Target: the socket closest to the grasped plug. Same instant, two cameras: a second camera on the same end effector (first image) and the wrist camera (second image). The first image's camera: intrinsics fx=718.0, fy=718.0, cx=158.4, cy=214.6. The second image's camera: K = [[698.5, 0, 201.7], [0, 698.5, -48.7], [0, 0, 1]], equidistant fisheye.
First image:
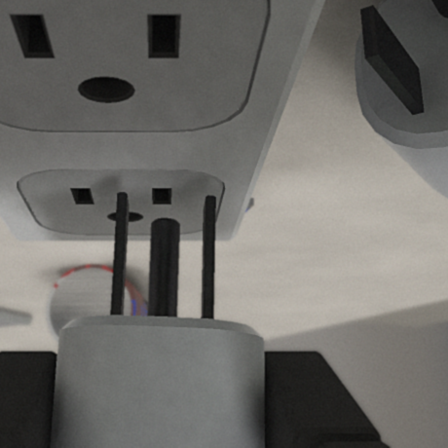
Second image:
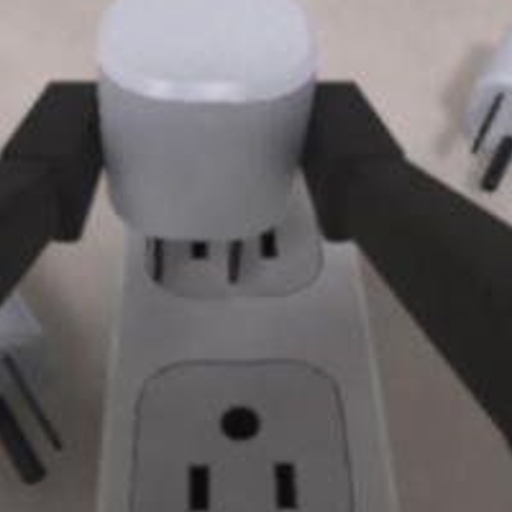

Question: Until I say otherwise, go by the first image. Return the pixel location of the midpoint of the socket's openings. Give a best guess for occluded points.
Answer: (123, 206)
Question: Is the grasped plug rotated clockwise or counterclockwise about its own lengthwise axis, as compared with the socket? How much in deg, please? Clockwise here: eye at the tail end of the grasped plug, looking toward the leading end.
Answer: 0.0°
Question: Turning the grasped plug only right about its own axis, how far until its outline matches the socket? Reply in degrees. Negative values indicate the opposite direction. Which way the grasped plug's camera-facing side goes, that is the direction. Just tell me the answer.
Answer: 0.0
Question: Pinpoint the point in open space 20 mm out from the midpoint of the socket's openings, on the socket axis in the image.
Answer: (121, 326)
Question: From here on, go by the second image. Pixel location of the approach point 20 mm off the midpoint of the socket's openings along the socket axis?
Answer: (236, 150)
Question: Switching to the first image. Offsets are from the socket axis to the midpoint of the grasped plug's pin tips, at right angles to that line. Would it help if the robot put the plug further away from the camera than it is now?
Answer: Yes
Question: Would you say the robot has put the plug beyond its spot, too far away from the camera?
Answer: No
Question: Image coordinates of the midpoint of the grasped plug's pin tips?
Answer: (166, 210)
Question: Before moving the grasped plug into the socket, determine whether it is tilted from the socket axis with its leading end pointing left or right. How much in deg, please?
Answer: 2.2° right
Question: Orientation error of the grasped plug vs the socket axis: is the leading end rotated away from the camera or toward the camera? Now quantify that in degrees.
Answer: 0.3° toward
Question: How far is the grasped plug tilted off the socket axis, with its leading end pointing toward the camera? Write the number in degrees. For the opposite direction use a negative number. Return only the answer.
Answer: 0.3
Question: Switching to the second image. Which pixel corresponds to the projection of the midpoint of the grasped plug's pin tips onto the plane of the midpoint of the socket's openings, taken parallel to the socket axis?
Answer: (196, 257)
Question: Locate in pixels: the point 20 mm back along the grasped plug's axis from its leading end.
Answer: (199, 175)
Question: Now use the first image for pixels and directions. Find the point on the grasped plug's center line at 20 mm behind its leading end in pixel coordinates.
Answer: (161, 340)
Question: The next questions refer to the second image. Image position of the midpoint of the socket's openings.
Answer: (233, 220)
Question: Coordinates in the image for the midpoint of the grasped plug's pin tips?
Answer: (195, 246)
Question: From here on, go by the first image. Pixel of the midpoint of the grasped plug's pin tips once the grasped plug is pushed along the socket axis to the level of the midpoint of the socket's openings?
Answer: (166, 189)
